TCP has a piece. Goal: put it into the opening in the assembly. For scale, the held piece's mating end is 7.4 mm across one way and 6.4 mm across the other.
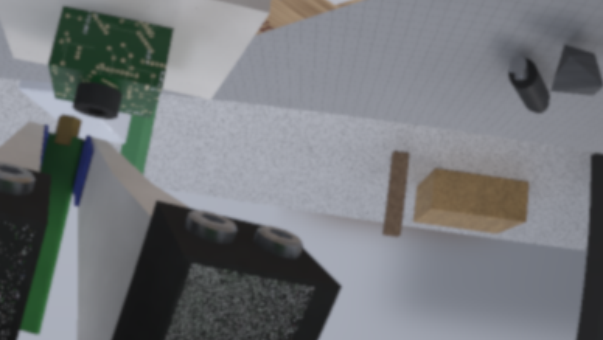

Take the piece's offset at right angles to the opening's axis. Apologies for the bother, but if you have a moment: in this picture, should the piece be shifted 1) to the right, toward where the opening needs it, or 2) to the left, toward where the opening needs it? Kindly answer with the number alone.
1
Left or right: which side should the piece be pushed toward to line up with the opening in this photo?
right
